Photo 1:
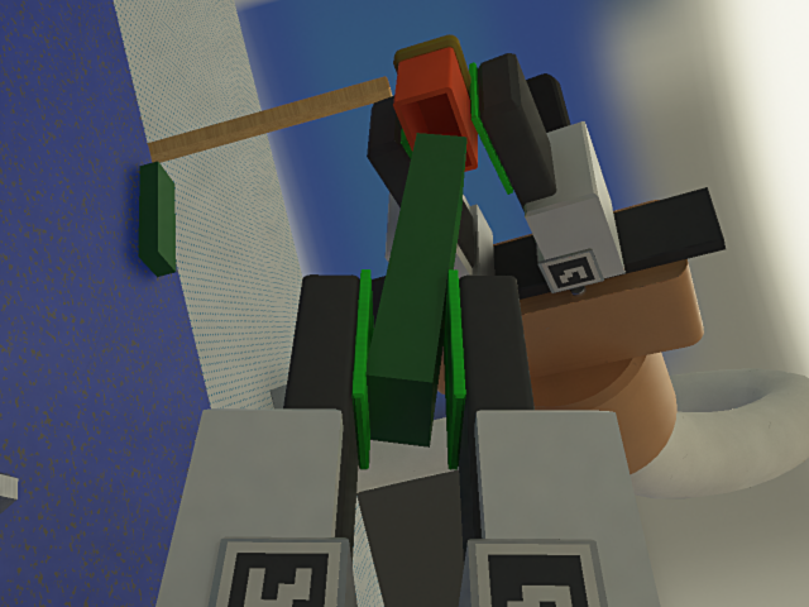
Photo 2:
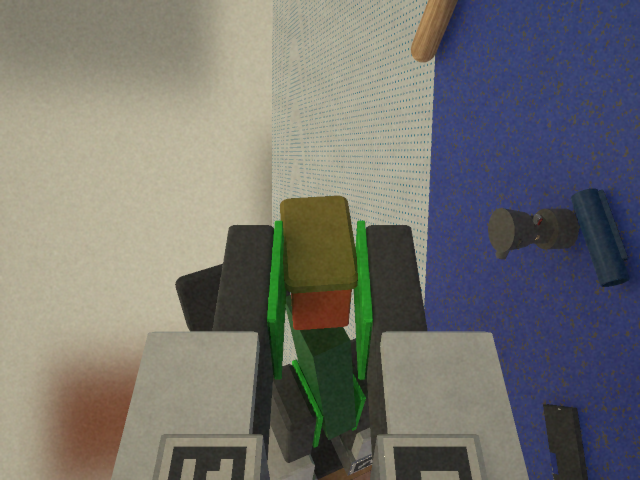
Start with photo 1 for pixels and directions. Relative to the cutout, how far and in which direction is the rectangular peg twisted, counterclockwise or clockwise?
It's twisted 20° clockwise.
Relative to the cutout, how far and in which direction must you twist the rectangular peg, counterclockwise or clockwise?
Twist it 20° counterclockwise.
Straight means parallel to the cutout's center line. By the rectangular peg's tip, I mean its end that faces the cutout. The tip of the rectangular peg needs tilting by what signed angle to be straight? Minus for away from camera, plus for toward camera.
-2°
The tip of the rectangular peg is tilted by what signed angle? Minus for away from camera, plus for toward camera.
+2°
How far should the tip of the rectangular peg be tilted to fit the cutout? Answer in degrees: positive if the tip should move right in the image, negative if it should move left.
-4°
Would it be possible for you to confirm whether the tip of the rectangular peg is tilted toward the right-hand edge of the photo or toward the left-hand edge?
It is tilted toward the right-hand edge.
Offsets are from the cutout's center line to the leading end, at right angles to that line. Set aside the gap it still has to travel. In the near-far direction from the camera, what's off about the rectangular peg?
It's too far from the camera.
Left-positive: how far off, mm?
-1.3 mm
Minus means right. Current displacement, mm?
-1.3 mm
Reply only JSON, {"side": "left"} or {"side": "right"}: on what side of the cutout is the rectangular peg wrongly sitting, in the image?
{"side": "right"}
